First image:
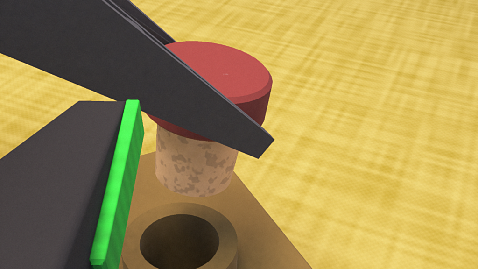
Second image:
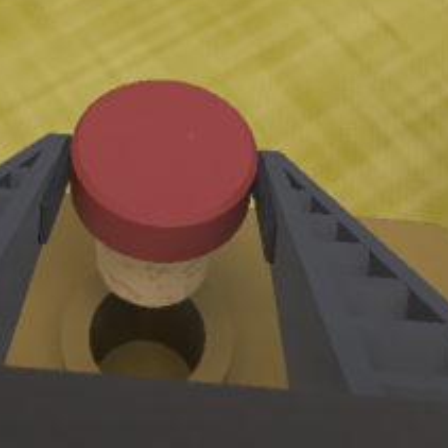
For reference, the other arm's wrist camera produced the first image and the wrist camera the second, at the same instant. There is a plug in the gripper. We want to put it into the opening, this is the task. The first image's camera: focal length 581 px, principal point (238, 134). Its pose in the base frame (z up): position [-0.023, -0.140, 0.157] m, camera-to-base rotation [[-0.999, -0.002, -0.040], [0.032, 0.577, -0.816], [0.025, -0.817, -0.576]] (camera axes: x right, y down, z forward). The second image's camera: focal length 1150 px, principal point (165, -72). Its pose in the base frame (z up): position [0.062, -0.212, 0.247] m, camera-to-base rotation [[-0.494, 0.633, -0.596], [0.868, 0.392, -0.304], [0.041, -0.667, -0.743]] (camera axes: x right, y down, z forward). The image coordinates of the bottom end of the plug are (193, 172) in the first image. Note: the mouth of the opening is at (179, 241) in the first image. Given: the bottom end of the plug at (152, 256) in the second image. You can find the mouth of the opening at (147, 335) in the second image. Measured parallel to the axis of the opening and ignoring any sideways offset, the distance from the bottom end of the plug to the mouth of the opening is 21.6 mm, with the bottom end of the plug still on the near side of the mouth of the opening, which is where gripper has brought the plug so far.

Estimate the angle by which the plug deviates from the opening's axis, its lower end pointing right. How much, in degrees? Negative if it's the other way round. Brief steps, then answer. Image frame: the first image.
Lower end at (193, 172)
20 mm back along its center line: (204, 102)
If it were straight, that would be at (191, 103)
The difference has a component of 12.8 px right
At about 4.42 px/mm, that's 12.8 / 4.42 = 2.9 mm
Its upper end leans asin(2.9 / 20) = 8° that way, so its lower end points left
Final answer: -8

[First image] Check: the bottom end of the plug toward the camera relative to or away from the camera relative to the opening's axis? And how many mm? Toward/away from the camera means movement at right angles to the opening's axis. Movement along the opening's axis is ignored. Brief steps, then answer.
The first image: lower end at (193, 172), opening at (179, 241)
The second image: lower end at (152, 256), opening at (147, 335)
Let g be the gap along the axis, d the offset away from the first image's camera, and s the offset to the right in the first image
s ≈ 4.1 mm
In the first image it looks 16.4 mm out along the axis: 0.7 g + 0.71 d - 0.01 s = 16.4
In the second image it looks -0.1 mm across the axis (right is positive): -0.93 d + 0.38 s = -0.1
Solving: g = 21.7 mm, d = 1.8 mm
Final answer: away, 1.8 mm

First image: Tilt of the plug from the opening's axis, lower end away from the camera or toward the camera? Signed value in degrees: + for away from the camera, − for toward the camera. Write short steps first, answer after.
Lower end at (193, 172)
20 mm back along its center line: (204, 102)
If it were straight, that would be at (191, 103)
The difference has a component of 1.6 px away from the camera
At about 2.35 px/mm, that's 1.6 / 2.35 = 0.7 mm
Its upper end leans asin(0.7 / 20) = 2° that way, so its lower end points toward the camera
Final answer: -2
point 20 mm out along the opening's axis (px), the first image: (176, 183)
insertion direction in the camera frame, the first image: [-0.02, 0.82, 0.58]
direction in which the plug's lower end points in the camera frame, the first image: [-0.17, 0.83, 0.53]
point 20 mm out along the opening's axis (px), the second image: (150, 286)
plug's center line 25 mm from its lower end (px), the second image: (163, 161)
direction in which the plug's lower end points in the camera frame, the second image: [-0.07, 0.77, 0.64]
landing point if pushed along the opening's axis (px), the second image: (148, 310)
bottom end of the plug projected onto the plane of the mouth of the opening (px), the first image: (195, 235)
